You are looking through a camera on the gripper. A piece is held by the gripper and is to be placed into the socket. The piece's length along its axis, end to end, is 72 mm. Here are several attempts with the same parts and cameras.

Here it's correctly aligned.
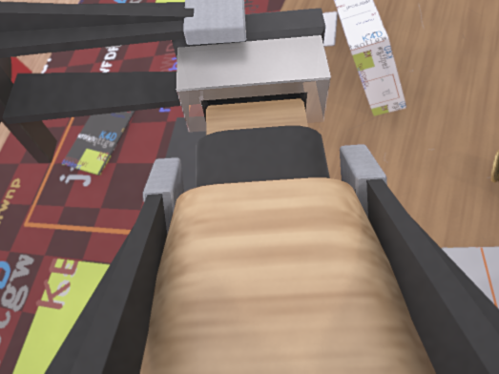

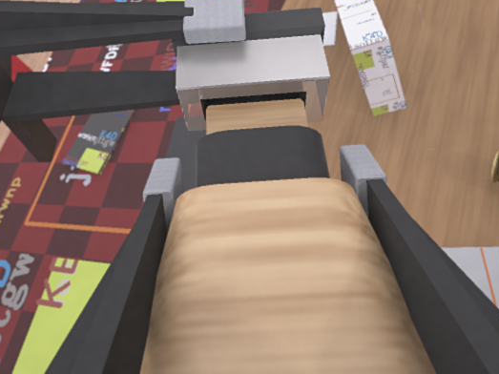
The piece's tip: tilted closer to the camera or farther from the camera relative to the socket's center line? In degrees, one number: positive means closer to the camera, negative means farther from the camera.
0

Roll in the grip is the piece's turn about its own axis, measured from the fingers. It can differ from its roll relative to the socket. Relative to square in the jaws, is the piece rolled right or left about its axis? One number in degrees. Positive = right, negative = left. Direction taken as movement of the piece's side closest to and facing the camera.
0

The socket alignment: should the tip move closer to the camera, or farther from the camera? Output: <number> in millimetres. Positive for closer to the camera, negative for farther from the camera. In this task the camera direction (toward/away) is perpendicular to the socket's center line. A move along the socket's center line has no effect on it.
0.0

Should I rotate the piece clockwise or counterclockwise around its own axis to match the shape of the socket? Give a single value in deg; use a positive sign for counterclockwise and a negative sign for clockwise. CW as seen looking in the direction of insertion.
0

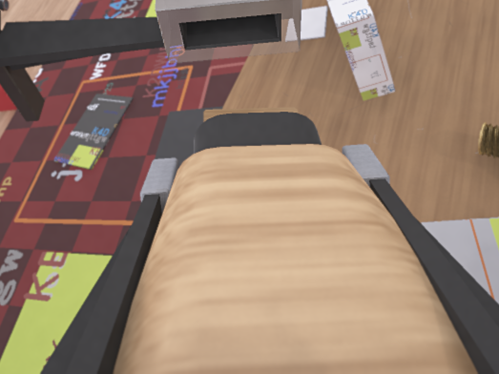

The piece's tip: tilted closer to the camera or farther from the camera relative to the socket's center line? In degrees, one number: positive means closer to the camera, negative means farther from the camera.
-14

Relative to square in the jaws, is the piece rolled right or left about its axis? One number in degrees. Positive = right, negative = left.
6

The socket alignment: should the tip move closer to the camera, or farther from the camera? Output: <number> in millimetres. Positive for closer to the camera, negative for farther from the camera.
16.4

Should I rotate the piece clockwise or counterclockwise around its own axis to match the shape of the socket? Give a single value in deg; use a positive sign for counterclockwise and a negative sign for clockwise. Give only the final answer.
6

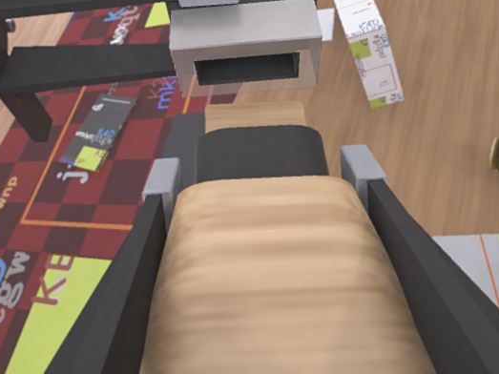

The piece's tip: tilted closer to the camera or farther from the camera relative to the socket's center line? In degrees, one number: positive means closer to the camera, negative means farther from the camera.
0

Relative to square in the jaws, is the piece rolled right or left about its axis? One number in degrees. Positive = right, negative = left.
4

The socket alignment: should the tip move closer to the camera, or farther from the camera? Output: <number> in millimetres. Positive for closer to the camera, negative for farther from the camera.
7.0

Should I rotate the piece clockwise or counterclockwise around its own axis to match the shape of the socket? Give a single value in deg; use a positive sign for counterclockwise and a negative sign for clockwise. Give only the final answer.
4
